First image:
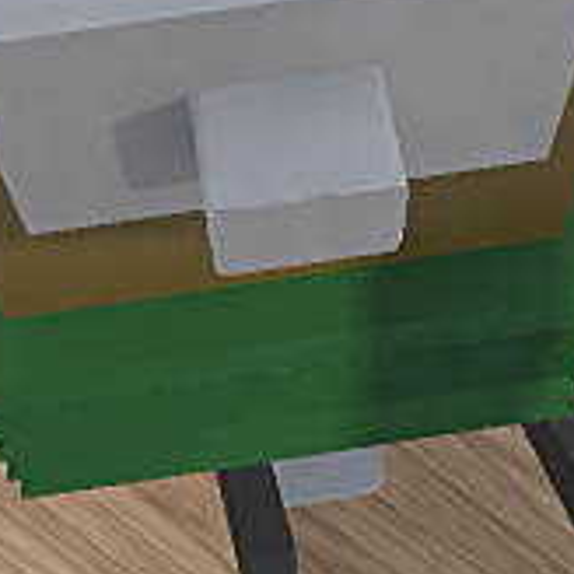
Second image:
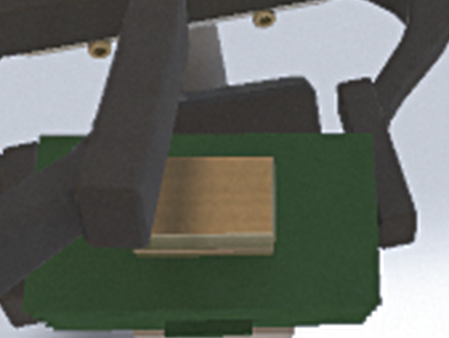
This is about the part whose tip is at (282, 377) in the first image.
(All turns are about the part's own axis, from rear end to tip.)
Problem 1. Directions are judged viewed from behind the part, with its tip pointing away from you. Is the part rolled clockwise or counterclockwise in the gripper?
Counterclockwise

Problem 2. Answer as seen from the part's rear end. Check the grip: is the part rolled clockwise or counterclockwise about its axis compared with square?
Counterclockwise

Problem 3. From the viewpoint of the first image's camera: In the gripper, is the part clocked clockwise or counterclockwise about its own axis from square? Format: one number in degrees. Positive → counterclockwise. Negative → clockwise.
11

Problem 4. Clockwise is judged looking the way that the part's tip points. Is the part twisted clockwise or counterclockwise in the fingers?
Counterclockwise
